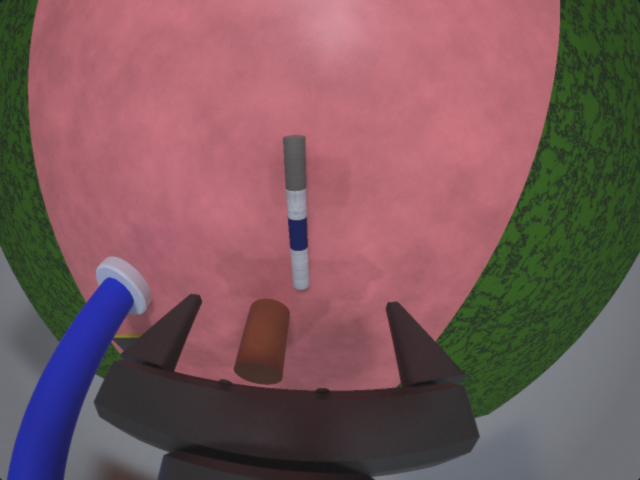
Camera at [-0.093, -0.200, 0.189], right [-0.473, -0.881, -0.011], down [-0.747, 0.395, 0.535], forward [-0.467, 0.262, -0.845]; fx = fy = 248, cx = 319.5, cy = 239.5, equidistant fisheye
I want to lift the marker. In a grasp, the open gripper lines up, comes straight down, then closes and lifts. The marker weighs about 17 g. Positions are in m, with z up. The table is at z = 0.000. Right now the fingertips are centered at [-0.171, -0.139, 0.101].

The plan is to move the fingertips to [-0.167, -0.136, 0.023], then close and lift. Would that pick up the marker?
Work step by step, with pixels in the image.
Open fingertips: [231, 227] and [360, 229]
Their height above the table: 0.023 m
Way in: clear.
Between the pads: nothing. They close 0.006 m short of it.
Answer: No

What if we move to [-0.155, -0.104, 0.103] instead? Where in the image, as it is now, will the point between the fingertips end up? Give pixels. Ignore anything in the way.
[222, 308]

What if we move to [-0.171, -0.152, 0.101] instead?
[310, 297]

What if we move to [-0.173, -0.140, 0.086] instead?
[295, 288]

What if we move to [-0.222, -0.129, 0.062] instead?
[320, 312]

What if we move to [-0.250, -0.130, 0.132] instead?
[339, 408]

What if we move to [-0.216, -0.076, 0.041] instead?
[265, 307]

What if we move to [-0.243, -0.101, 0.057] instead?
[302, 330]
